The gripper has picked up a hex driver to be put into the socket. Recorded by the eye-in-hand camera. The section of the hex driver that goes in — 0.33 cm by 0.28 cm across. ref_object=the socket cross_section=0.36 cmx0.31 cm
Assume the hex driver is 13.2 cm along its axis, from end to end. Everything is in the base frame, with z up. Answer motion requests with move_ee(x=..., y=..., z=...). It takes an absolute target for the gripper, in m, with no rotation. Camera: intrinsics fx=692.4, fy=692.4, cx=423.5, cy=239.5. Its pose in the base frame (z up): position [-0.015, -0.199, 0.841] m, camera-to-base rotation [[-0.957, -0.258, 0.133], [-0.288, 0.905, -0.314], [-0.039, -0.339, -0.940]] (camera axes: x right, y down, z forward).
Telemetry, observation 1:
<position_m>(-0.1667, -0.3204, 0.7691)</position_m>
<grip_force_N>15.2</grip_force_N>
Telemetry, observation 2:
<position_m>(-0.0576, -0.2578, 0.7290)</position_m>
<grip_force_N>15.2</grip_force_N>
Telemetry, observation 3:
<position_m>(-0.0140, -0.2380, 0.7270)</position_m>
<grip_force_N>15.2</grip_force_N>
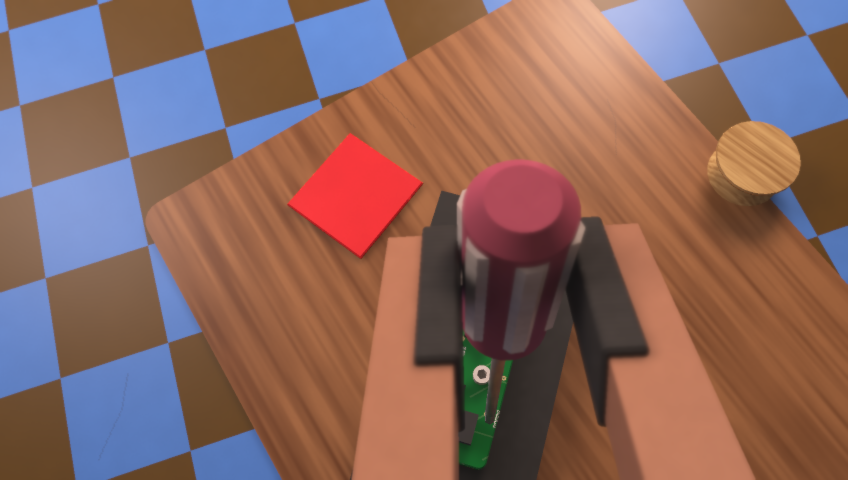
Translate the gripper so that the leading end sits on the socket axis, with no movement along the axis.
move_ee(x=-0.0081, y=-0.2538, z=0.7270)
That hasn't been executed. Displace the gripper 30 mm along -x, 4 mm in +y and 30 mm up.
move_ee(x=-0.0440, y=-0.2340, z=0.7570)
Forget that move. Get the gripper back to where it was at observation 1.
move_ee(x=-0.1667, y=-0.3204, z=0.7691)
